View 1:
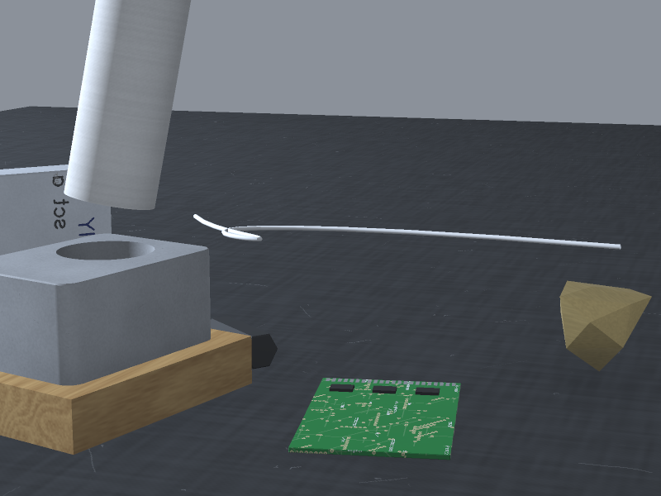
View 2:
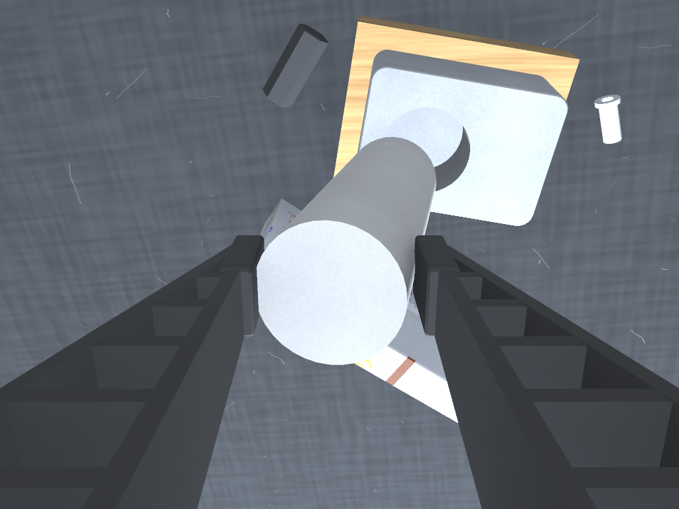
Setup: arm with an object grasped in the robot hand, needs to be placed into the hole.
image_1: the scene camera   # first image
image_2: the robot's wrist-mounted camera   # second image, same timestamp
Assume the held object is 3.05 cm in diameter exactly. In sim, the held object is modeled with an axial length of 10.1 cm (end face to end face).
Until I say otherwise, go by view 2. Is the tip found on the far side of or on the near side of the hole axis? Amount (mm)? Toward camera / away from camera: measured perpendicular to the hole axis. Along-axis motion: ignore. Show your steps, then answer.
View 2: tip at (391, 181), hole at (424, 151)
View 1: tip at (109, 200), hole at (105, 250)
Let g be the gap along the axis, d the offset away from view 2's camera, and s the offset to the right in view 2
s ≈ -12.4 mm
In view 2 it looks 8.0 mm out along the axis: 0.33 g + 0.94 d + 0.08 s = 8.0
In view 1 it looks 16.7 mm out along the axis: 0.98 g + 0.09 d - 0.17 s = 16.7
Solving: g = 14.5 mm, d = 4.5 mm
So: 4.5 mm to the far side
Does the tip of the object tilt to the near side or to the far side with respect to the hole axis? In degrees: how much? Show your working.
Tip at (391, 181)
50 mm back along its center line: (369, 222)
If it were straight, that would be at (392, 249)
The difference has a component of 27.1 px to the near side
At about 3.3 px/mm, that's 27.1 / 3.3 = 8.2 mm
Its tail end leans asin(8.2 / 50) = 9° that way, so its tip points to the far side
So: 9° to the far side
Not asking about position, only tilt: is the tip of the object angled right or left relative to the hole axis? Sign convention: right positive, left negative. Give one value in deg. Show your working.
Tip at (391, 181)
50 mm back along its center line: (369, 222)
If it were straight, that would be at (392, 249)
The difference has a component of 20.4 px left
At about 3.68 px/mm, that's 20.4 / 3.68 = 5.5 mm
Its tail end leans asin(5.5 / 50) = 6° that way, so its tip points right
So: +6
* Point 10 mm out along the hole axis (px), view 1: (104, 220)
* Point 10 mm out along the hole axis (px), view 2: (426, 161)
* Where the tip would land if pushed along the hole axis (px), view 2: (391, 166)
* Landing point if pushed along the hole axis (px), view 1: (110, 242)
